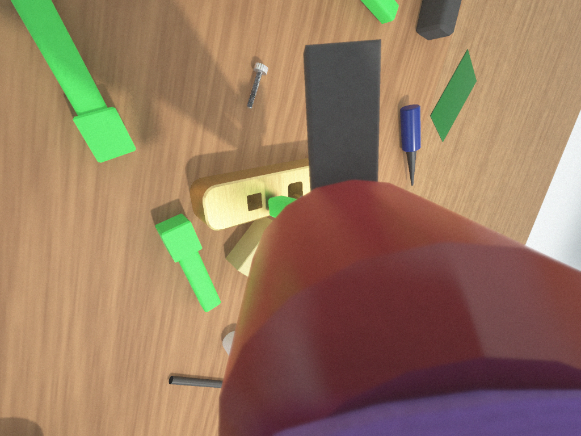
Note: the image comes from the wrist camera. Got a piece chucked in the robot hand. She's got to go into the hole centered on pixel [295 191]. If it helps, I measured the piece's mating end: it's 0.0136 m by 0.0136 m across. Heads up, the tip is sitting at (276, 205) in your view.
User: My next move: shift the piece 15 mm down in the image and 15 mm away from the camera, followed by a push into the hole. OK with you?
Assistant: No. That move goes the wrong way. Swing the piece's rear end 5 degrees down in the image and 2 degrees away from the camera, pivoting on its tip. Move the piece 15 mm up in the image and 15 mm away from the camera. Then guide it straight in.

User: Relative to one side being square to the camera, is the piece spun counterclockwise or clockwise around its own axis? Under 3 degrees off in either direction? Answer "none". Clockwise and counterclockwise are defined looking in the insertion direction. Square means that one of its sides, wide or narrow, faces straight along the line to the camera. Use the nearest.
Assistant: counterclockwise

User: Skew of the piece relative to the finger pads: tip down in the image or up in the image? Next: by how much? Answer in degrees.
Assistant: Can't tell exactly from this view: somewhere between 12 degrees up and 17 degrees down. A closer look or another angle would help.

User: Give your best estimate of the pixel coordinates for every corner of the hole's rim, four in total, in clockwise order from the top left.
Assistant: (287, 184), (302, 180), (303, 198), (288, 202)

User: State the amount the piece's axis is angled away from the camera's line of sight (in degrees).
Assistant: 35

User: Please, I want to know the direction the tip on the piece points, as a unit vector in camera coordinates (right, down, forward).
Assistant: [-0.58, -0.20, 0.79]

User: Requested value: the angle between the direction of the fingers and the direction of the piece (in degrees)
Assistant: 34

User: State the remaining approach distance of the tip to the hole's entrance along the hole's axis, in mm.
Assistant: 4 mm

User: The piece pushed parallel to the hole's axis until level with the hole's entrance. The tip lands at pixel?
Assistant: (273, 204)
